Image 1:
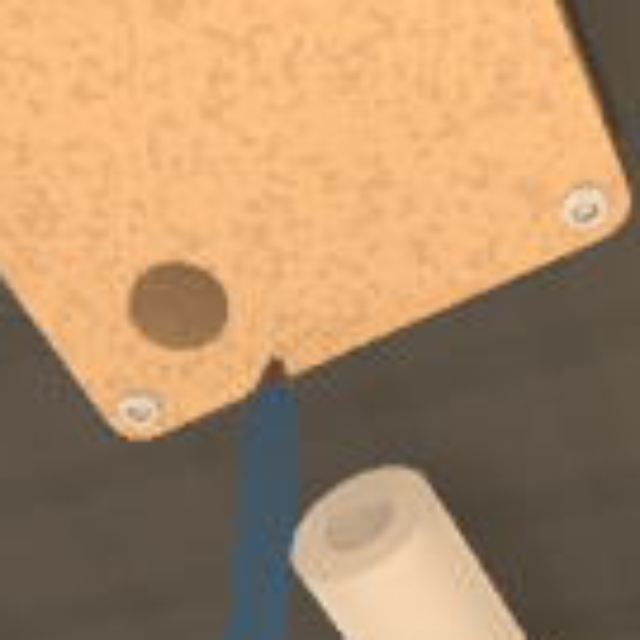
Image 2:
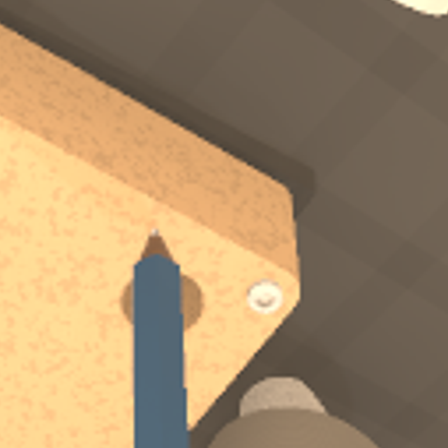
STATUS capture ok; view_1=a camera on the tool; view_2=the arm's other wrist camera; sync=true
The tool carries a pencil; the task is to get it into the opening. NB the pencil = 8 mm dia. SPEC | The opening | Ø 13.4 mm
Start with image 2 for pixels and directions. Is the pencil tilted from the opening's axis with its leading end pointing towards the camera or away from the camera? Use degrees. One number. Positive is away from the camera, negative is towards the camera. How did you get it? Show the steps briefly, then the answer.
If it were straight, the pencil would be seen about 33° from end-on
It's seen about 33° from end-on
Its rear end leans 33 - 33 = 0°
Answer: 0
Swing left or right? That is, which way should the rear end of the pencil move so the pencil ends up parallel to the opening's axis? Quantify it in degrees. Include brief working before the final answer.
Leading end at [155, 229]
30 mm back along its center line: [158, 349]
If it were straight, that would be at [150, 348]
The difference has a component of 7.9 px right
At about 7.2 px/mm, that's 7.9 / 7.2 = 1.1 mm
Its rear end leans asin(1.1 / 30) = 2° that way, so its leading end points left
Answer: 2 degrees left
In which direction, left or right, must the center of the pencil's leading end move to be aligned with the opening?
right
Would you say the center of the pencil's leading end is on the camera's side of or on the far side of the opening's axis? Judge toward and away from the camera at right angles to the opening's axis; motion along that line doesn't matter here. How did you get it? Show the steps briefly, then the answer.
Image 2: leading end at [155, 229], opening at [162, 305]
Image 1: leading end at [276, 352], opening at [178, 309]
Let g be the gap along the axis, d the offset away from image 2's camera, and s the offset to the right in image 2
s ≈ -1.6 mm
In image 2 it looks -11.6 mm out along the axis: 0.59 g + 0.81 d + 0.01 s = -11.6
In image 1 it looks 3.7 mm out along the axis: 0.52 g - 0.34 d + 0.79 s = 3.7
Solving: g = 0.1 mm, d = -14.4 mm
Answer: camera's side
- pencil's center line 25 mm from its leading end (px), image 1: [268, 467]
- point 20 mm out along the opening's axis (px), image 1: [167, 394]
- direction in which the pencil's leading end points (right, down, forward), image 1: [0.07, -0.72, 0.70]
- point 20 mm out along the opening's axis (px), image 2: [160, 383]
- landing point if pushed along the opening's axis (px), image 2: [155, 228]
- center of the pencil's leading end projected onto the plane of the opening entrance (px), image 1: [276, 351]
